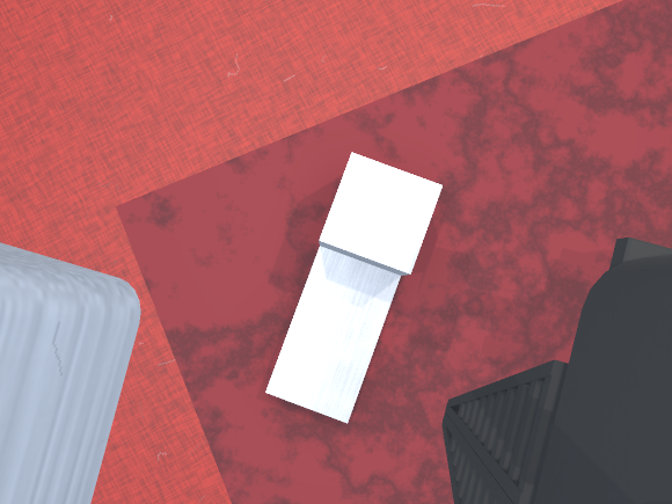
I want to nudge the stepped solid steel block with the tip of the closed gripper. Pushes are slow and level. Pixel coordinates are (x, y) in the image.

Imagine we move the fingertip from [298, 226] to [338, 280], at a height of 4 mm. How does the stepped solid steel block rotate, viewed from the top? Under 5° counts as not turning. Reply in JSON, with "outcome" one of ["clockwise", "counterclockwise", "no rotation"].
{"outcome": "counterclockwise"}
